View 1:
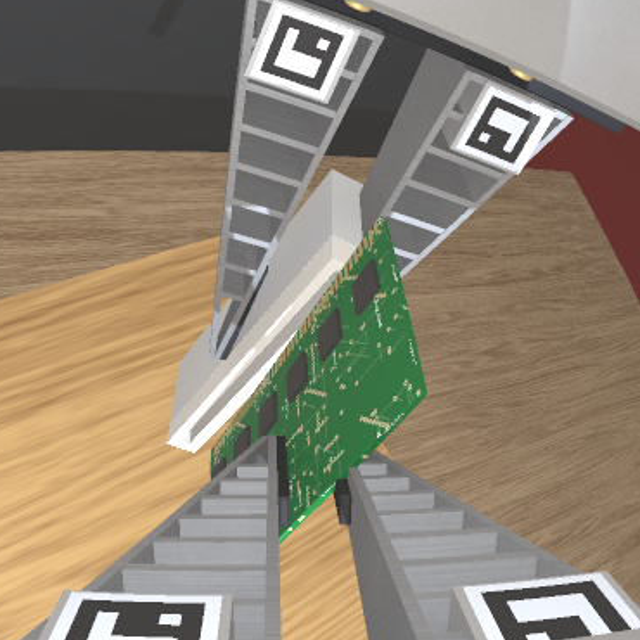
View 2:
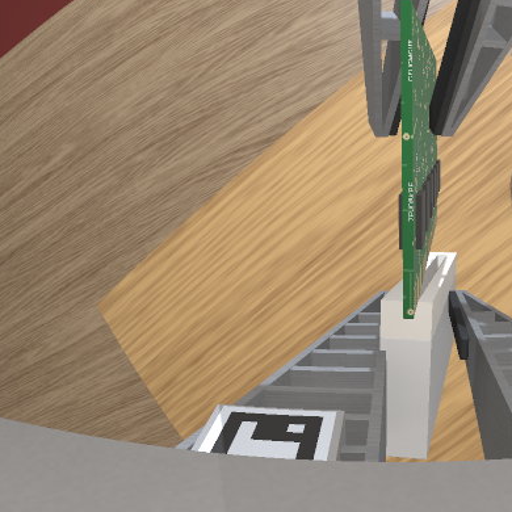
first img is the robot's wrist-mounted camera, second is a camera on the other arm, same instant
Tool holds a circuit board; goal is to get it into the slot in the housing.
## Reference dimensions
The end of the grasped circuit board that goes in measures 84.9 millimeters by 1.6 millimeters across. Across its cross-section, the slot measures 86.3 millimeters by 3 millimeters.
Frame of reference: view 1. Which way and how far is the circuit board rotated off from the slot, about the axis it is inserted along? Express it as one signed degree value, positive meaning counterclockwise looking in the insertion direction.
+2°
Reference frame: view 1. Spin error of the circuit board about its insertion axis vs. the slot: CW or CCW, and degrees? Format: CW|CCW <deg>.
CCW 2
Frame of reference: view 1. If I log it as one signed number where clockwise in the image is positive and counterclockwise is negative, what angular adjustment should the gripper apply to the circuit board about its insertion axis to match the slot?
2°
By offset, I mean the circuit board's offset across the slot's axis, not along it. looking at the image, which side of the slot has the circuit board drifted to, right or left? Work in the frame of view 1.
right
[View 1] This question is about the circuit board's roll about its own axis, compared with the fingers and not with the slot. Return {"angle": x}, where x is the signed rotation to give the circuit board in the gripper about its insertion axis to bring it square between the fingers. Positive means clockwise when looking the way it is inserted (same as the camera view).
{"angle": -27}
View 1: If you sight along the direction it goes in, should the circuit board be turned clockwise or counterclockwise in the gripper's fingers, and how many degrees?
Counterclockwise, 27 degrees
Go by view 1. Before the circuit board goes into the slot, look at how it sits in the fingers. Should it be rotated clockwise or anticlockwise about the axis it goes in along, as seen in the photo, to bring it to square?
It should be rotated anticlockwise.
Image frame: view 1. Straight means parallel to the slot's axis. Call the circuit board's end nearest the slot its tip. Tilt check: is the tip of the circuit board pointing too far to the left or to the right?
left
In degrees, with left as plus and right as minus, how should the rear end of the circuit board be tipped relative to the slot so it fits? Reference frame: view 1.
+4°
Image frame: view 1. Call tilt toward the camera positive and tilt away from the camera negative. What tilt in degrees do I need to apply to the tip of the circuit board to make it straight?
+7°
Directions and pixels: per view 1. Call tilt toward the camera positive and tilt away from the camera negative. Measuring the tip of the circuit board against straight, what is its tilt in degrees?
-7°
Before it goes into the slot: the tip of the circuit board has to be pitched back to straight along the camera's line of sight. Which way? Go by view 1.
Toward the lens
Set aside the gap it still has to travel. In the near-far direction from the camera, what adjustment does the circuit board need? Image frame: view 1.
Move it farther from the camera.
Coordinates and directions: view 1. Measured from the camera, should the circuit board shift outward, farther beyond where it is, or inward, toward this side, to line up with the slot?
Outward
